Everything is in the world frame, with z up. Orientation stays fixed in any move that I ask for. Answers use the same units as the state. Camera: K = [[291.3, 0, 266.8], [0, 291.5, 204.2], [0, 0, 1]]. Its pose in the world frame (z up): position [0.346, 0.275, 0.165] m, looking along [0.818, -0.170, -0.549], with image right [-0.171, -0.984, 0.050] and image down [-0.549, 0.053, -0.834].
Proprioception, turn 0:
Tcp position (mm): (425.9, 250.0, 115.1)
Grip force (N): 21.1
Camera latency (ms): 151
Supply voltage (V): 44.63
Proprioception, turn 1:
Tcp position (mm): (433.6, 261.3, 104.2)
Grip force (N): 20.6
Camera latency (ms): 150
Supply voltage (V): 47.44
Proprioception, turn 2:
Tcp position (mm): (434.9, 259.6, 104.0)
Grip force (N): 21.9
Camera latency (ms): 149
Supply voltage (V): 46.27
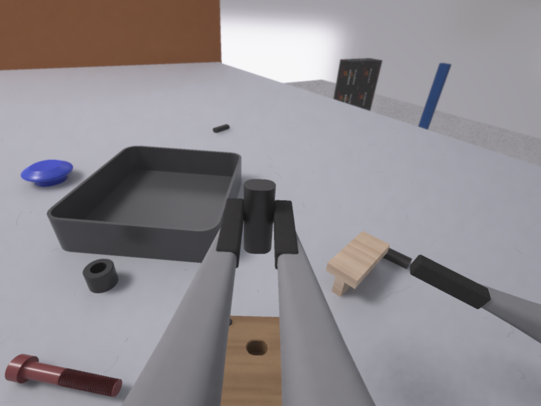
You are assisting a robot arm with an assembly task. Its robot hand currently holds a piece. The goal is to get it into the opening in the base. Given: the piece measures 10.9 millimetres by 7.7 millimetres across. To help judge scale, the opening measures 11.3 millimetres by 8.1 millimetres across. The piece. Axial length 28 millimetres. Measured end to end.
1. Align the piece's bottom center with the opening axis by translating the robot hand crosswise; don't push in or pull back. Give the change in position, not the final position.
(1.8, -2.5, 0.0)
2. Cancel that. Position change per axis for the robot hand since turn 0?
(9.0, 9.6, -11.1)
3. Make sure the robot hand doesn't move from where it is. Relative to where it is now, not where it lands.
(0.0, 0.0, 0.0)
